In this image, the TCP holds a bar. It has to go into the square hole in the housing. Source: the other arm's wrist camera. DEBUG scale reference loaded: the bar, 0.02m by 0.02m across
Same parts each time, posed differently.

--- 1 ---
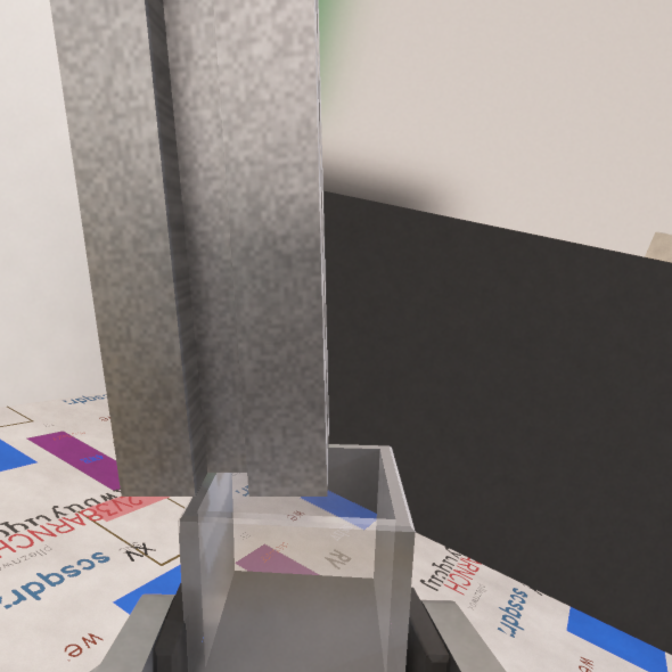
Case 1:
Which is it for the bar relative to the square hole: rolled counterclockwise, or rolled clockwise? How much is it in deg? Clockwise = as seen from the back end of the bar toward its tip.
0°
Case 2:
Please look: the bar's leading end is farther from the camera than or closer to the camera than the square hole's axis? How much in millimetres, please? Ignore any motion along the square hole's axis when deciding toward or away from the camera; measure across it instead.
3.6 mm closer
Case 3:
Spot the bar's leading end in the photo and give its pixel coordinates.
(238, 456)
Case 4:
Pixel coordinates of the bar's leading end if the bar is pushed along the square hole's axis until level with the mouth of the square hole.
(239, 489)

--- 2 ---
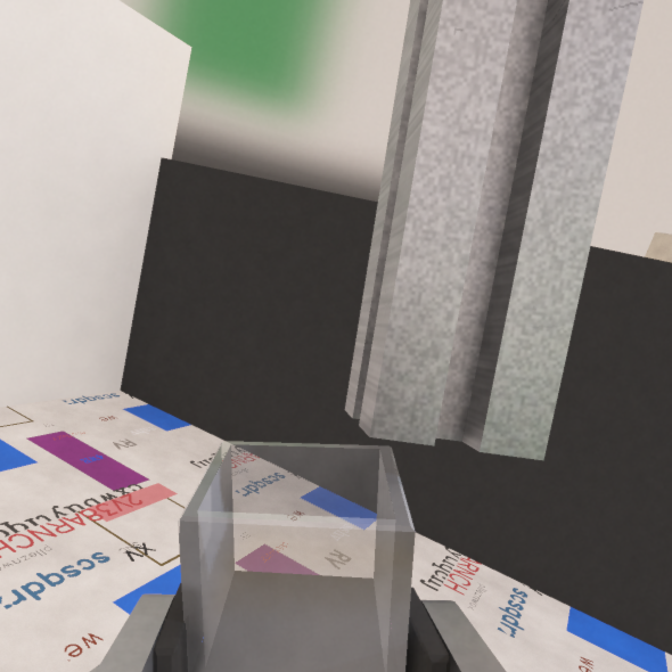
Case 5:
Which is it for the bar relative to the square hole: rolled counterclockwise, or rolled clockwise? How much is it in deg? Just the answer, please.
6° counterclockwise
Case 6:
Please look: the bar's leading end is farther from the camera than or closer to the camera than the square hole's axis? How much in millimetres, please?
10.4 mm farther
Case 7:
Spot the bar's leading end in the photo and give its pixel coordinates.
(431, 431)
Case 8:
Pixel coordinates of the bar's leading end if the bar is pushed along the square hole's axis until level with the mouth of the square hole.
(429, 452)

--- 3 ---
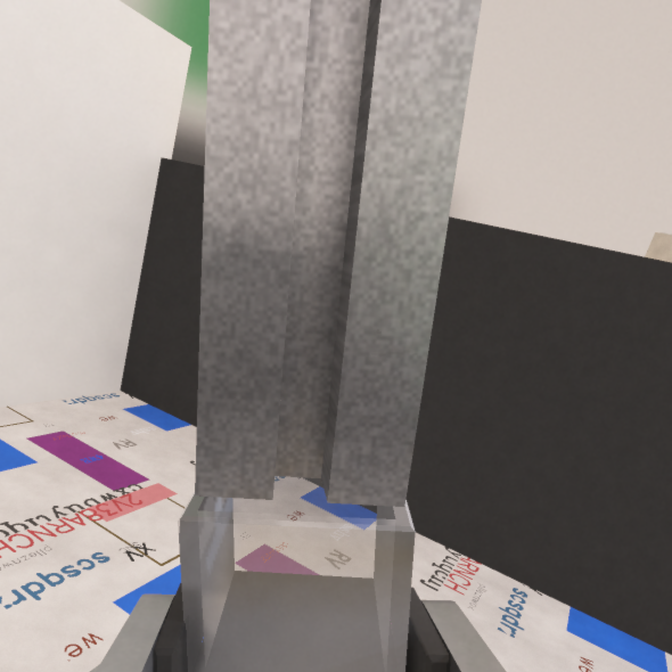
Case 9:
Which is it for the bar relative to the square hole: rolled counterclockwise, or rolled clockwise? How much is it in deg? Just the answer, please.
8° counterclockwise
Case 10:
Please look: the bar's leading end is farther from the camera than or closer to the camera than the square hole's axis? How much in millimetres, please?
4.0 mm closer
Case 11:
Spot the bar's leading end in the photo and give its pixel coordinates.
(293, 461)
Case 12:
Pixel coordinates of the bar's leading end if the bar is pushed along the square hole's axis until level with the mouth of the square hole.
(293, 489)

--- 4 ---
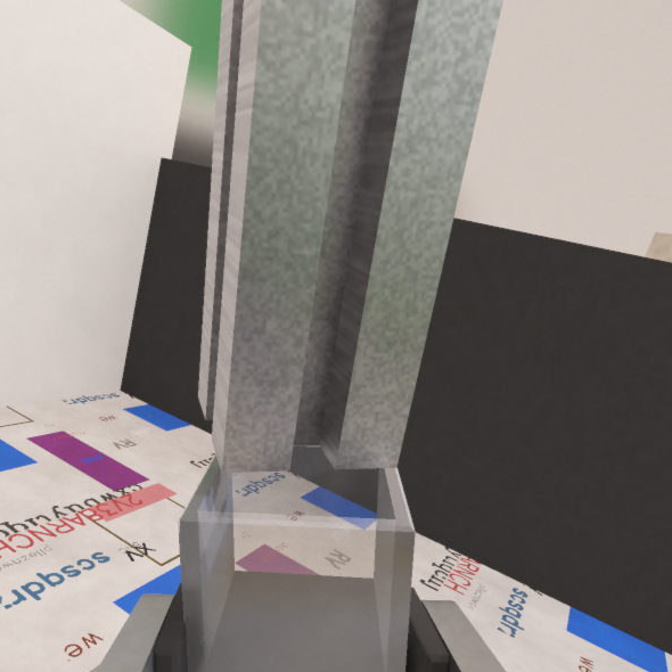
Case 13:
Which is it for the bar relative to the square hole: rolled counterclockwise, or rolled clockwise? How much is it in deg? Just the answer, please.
20° counterclockwise
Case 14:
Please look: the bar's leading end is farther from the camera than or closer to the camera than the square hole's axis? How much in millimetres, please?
3.7 mm farther
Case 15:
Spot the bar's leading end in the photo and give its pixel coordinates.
(288, 428)
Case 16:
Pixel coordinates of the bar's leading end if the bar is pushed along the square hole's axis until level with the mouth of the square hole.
(288, 464)

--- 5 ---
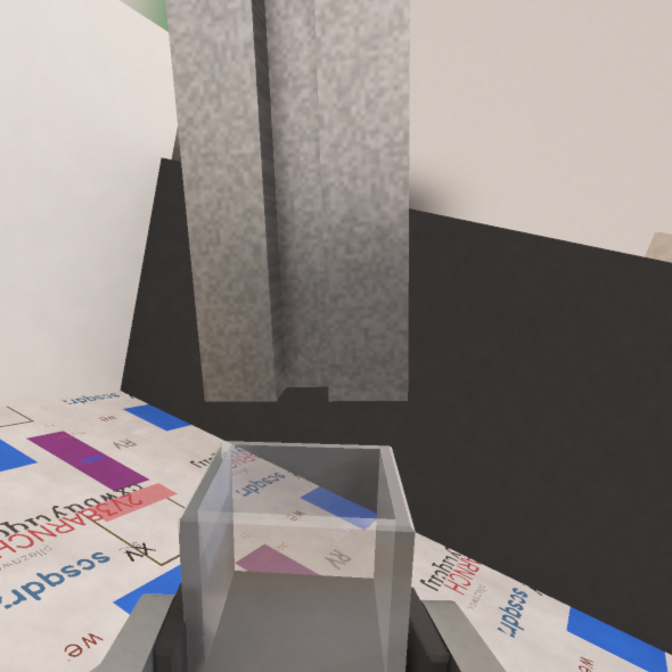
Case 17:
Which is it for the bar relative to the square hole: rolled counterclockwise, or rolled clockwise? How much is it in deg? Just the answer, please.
6° clockwise
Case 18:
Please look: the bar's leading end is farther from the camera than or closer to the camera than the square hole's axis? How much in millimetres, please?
0.2 mm farther
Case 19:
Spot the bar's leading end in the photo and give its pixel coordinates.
(316, 377)
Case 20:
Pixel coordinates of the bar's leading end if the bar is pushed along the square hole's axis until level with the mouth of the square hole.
(314, 475)

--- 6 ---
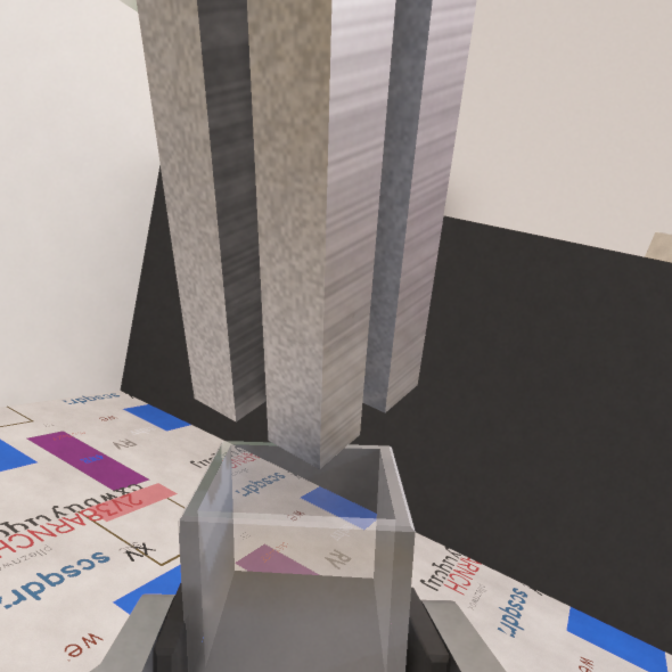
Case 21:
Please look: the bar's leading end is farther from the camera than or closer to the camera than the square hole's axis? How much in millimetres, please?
6.6 mm farther
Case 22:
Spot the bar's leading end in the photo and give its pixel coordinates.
(306, 391)
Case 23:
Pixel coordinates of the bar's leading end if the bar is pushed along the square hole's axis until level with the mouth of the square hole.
(305, 456)

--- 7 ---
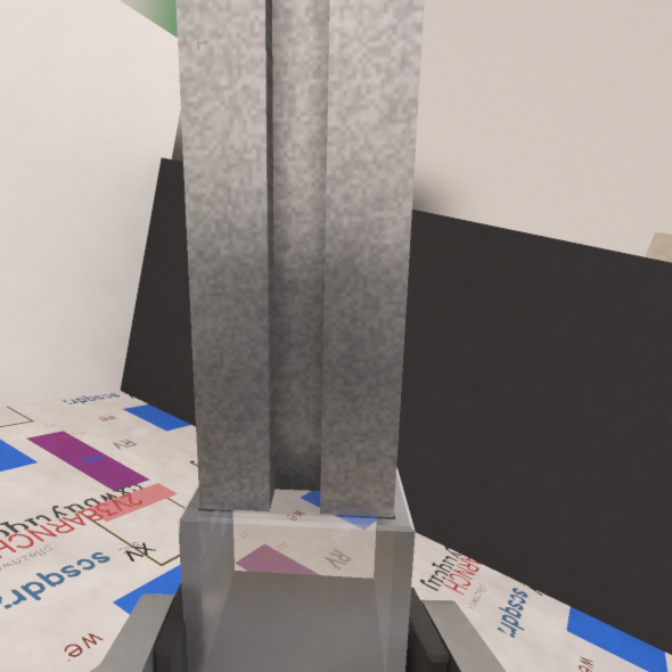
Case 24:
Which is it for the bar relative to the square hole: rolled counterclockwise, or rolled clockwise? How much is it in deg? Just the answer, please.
0°
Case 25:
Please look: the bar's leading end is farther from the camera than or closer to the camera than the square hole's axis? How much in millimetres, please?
0.0 mm
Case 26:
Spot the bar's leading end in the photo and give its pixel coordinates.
(300, 474)
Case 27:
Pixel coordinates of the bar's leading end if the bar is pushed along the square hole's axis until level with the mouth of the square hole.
(300, 476)

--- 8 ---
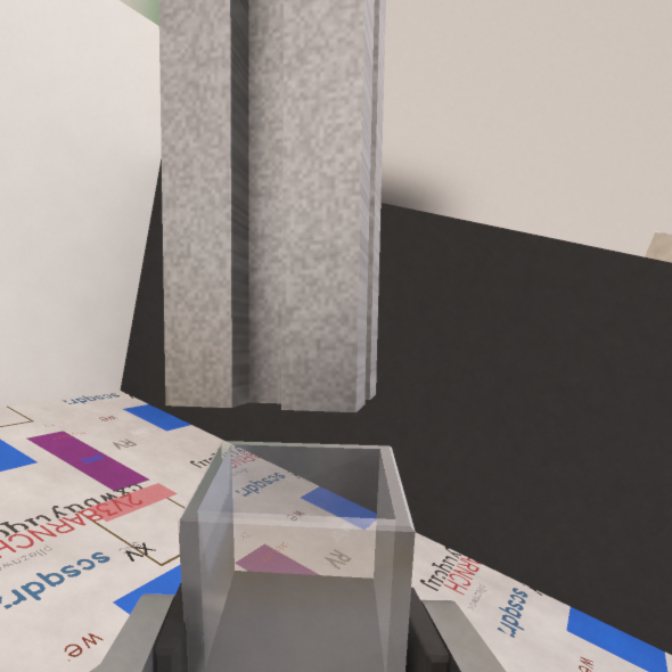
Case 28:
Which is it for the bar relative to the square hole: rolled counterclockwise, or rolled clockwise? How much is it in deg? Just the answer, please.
10° clockwise
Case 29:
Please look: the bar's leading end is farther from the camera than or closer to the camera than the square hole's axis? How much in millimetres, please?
1.1 mm farther
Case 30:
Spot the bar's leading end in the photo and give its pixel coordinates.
(281, 399)
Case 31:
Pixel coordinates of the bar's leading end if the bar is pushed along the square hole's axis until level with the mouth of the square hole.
(281, 472)
